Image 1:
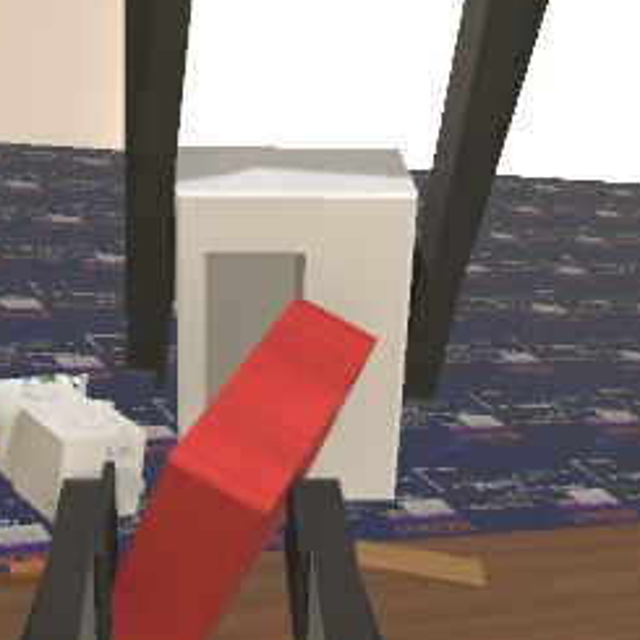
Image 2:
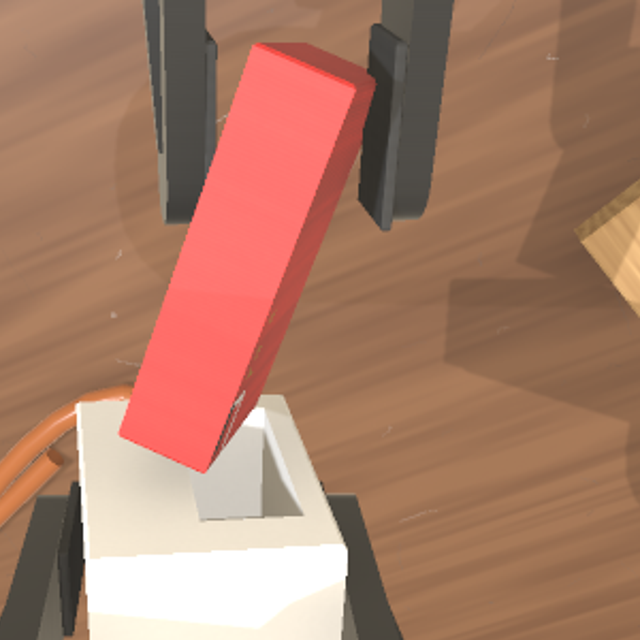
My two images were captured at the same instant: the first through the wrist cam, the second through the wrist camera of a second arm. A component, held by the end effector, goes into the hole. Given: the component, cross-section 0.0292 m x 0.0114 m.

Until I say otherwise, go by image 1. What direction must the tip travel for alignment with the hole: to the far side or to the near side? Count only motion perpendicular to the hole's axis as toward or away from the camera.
Near side
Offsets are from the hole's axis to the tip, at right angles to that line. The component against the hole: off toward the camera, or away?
away
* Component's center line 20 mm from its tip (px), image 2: (246, 276)
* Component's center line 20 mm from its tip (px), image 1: (244, 478)
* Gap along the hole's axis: 4 mm
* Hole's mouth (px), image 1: (253, 365)
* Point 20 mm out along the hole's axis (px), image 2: (237, 310)
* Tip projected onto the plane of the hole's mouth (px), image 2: (192, 446)
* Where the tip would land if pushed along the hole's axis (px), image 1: (291, 396)
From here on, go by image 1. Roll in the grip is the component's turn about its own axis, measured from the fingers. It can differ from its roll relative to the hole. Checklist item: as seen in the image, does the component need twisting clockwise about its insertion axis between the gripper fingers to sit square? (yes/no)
No
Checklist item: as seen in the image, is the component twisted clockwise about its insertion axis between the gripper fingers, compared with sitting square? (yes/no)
Yes
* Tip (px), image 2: (192, 420)
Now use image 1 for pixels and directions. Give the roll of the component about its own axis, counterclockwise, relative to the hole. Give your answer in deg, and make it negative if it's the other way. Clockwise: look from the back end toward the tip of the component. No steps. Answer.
-22.2
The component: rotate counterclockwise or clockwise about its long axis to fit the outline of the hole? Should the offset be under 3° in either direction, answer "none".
Counterclockwise
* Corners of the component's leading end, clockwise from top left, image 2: (116, 436), (181, 374), (255, 407), (204, 475)
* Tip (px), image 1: (292, 408)
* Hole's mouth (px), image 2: (234, 460)
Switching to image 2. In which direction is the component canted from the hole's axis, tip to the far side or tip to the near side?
Near side
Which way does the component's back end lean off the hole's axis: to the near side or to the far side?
Far side
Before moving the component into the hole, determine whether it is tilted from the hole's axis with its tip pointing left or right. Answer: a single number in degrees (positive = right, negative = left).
-19.4
